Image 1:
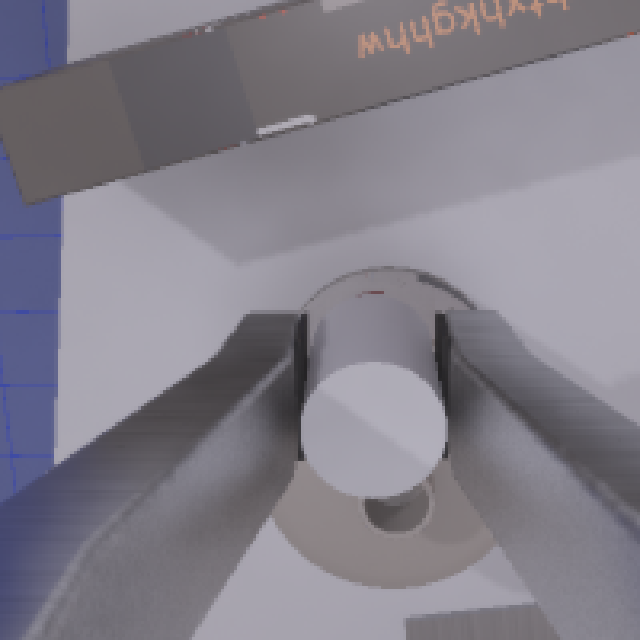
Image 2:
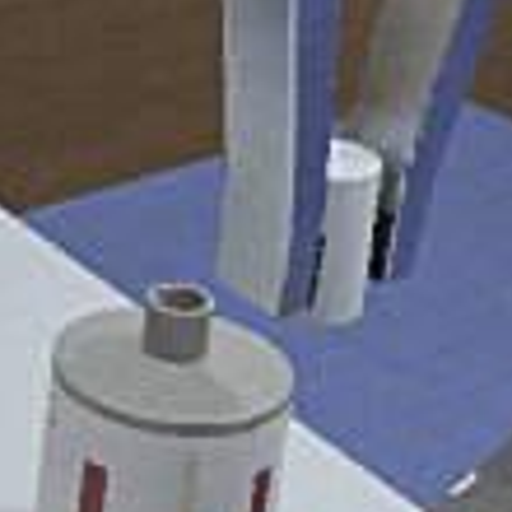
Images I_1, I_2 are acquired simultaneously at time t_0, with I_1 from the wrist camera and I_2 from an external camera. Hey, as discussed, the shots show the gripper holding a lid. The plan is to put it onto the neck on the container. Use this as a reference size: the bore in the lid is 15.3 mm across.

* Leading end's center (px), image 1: [372, 352]
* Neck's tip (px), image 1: [396, 503]
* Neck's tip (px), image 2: [180, 298]
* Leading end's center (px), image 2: [313, 303]
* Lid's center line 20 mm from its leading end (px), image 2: [325, 210]
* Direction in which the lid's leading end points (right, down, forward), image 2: [-0.09, 0.96, 0.25]
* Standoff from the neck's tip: 12 mm
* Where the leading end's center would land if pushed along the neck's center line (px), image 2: [305, 358]
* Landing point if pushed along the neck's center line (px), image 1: [371, 328]

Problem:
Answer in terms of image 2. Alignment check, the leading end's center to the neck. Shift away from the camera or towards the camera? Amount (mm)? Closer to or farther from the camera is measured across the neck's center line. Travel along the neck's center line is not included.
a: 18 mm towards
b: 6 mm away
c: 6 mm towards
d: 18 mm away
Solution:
d

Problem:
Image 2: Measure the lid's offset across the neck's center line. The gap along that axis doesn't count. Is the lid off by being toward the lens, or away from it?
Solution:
Toward the lens, 18 mm.

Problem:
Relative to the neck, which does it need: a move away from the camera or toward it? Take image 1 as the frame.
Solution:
away

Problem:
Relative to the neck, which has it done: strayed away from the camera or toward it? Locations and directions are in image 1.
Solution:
toward
